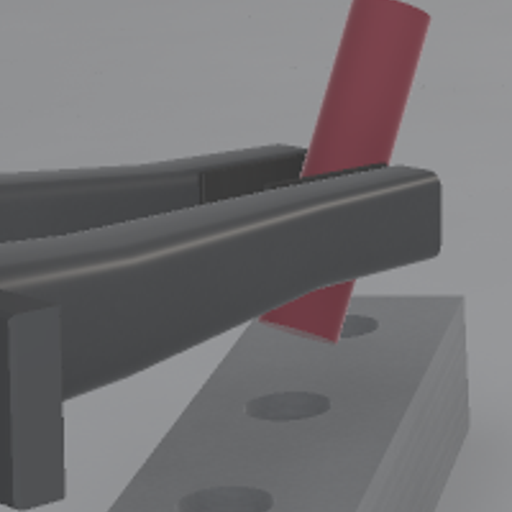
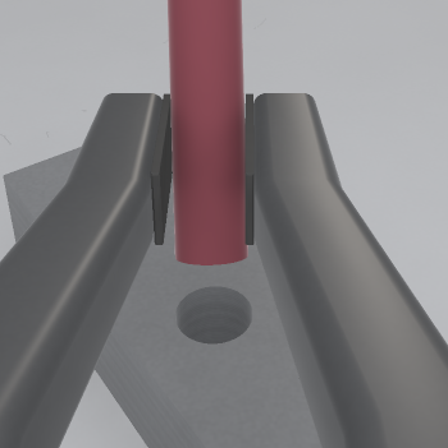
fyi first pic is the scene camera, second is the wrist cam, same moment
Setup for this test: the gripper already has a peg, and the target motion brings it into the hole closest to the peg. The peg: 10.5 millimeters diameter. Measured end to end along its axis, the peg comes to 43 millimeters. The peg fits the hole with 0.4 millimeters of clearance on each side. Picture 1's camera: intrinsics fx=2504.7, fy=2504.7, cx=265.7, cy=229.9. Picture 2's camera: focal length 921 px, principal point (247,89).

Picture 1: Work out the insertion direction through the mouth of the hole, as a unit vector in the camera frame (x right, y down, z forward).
[0.06, 0.97, 0.25]
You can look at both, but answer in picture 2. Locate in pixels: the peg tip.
(211,256)
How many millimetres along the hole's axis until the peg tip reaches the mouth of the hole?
9.0 mm
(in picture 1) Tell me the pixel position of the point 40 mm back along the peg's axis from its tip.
(384,33)
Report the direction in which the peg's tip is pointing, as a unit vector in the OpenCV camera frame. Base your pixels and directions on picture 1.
[-0.28, 0.95, -0.11]
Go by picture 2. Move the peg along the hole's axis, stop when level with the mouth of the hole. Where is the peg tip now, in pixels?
(213,301)
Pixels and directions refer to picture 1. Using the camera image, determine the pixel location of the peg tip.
(297,332)
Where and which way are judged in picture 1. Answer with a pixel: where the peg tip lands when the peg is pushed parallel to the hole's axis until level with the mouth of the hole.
(301,400)
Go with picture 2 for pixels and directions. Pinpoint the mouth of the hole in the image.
(214,314)
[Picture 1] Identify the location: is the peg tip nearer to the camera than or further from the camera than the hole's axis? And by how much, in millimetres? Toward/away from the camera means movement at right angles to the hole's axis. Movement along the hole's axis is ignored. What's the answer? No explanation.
further, 1.9 mm
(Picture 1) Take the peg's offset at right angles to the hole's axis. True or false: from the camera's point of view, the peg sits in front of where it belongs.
False
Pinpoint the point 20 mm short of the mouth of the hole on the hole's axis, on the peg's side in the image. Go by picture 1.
(277,253)
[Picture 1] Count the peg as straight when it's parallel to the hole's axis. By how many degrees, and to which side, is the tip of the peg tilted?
20° to the left
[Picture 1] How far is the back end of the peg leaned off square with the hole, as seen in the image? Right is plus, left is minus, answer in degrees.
20°
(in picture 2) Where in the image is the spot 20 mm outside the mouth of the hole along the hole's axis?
(209,208)
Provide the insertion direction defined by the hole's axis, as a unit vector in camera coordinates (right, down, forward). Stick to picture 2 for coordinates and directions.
[0.01, 0.84, 0.53]
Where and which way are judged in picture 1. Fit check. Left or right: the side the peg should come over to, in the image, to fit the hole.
Left
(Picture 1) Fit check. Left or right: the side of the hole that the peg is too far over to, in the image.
Right
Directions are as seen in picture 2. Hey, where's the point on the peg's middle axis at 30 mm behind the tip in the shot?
(205,47)
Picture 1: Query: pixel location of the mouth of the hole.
(287,406)
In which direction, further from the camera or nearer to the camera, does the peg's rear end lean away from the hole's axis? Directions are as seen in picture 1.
further
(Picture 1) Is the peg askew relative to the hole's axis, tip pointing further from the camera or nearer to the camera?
nearer
